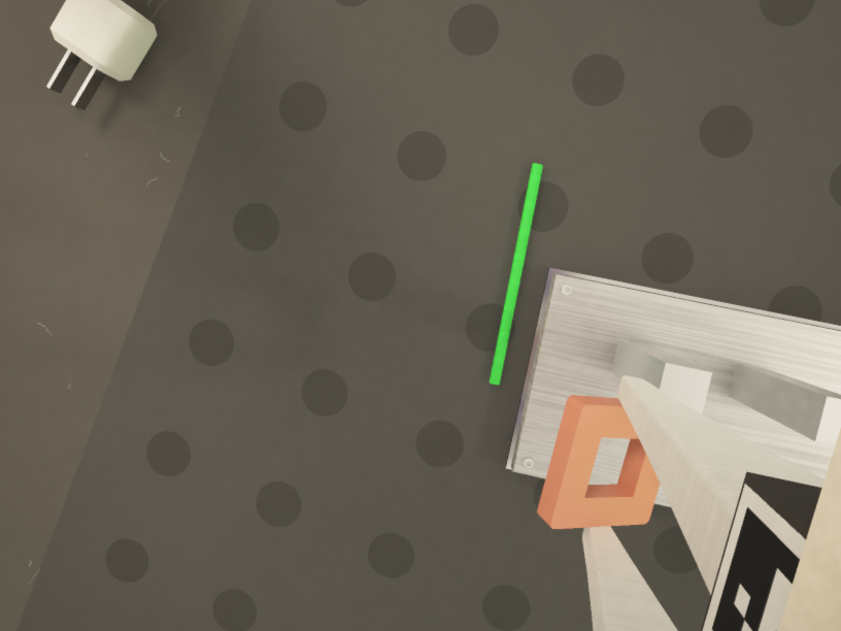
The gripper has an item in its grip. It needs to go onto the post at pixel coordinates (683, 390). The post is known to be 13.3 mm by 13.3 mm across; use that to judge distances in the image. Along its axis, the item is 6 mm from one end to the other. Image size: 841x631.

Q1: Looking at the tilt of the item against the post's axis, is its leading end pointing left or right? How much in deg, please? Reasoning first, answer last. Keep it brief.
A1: Leading end at [601, 456]
10 mm back along its center line: [628, 475]
If it were straight, that would be at [610, 469]
The difference has a component of 19.6 px right
At about 4.2 px/mm, that's 19.6 / 4.2 = 4.7 mm
Its rear end leans asin(4.7 / 10) = 28° that way, so its leading end points left
=> 28° left

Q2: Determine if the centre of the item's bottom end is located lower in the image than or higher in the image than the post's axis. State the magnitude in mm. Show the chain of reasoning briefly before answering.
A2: Leading end at [601, 456], post at [683, 390]
Gap along the axis ≈ 19.6 mm
Pushed straight on, it lands at [588, 434]
Its miss has a component of 46.6 px down in the image
Scale that way ≈ 3.38 px/mm
Offset = 46.6 / 3.38 = 13.8 mm
=> 13.8 mm lower

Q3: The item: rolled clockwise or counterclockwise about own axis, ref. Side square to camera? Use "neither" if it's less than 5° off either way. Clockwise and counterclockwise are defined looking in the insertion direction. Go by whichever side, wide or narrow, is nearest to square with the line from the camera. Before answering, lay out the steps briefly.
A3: Across its leading end, its midline runs from [585, 512] to [618, 397]
Square to the camera, that would run from [565, 507] to [637, 405]
So it's rolled about 26° counterclockwise
=> Counterclockwise

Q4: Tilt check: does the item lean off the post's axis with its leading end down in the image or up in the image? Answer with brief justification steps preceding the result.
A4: Leading end at [601, 456]
10 mm back along its center line: [628, 475]
If it were straight, that would be at [610, 469]
The difference has a component of 7.4 px down in the image
At about 4.02 px/mm, that's 7.4 / 4.02 = 1.8 mm
Its rear end leans asin(1.8 / 10) = 10° that way, so its leading end points up in the image
=> Up

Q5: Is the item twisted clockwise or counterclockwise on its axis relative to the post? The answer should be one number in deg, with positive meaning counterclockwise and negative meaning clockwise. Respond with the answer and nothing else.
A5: 0

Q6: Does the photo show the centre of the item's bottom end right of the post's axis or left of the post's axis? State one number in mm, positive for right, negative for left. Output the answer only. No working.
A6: -26.9

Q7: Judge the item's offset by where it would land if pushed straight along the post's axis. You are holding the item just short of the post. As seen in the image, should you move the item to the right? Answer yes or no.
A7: Yes

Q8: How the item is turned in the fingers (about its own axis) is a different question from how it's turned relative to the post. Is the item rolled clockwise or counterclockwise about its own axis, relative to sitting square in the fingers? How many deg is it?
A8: 0°

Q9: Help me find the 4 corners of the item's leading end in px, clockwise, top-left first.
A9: [567, 394], [664, 401], [631, 510], [535, 514]

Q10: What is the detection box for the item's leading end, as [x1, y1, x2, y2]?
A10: [535, 394, 664, 514]

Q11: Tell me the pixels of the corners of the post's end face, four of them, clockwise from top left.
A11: [665, 362], [712, 372], [701, 417], [655, 407]

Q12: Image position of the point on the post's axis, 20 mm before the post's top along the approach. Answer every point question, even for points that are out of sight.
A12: [710, 406]

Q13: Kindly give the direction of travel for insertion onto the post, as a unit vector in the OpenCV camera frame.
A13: [0.08, -0.06, 0.99]

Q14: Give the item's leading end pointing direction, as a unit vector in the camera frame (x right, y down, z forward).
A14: [-0.39, -0.24, 0.89]

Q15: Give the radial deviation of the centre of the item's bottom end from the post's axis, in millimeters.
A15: 30.2
